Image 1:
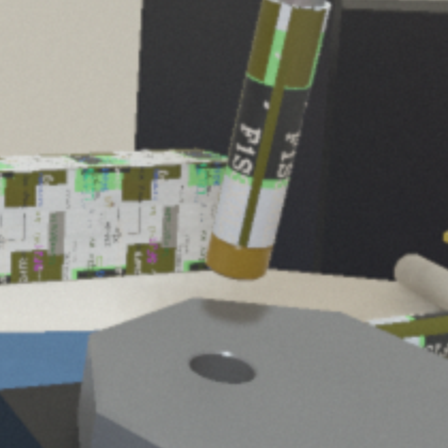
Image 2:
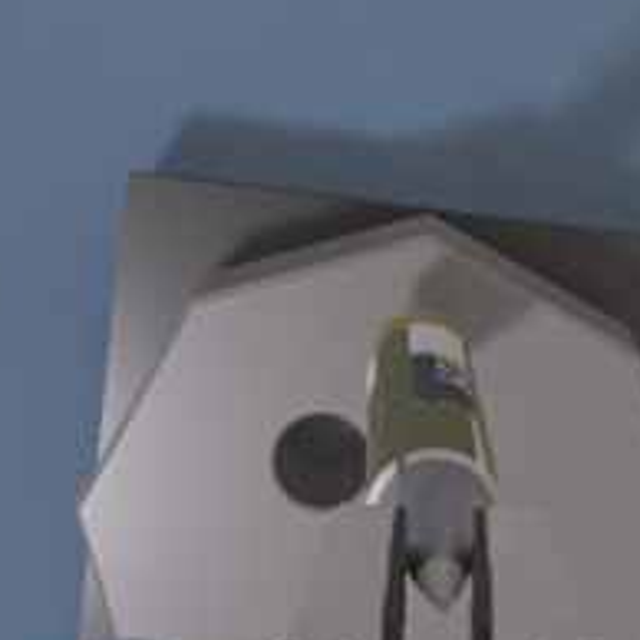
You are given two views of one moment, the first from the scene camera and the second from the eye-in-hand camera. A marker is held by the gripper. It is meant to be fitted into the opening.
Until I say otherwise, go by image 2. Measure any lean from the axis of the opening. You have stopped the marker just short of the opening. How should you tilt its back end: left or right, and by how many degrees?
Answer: Left, 2°
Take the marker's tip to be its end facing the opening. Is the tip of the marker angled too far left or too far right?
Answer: Too far left
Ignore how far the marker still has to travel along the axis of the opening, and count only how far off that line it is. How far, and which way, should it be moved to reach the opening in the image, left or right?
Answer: 17.7 mm left
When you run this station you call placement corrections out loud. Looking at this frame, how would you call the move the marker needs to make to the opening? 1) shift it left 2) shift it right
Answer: 1
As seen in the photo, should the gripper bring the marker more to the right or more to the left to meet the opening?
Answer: It should bring it more to the left.
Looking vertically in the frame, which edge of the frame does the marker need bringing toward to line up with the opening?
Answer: The bottom edge
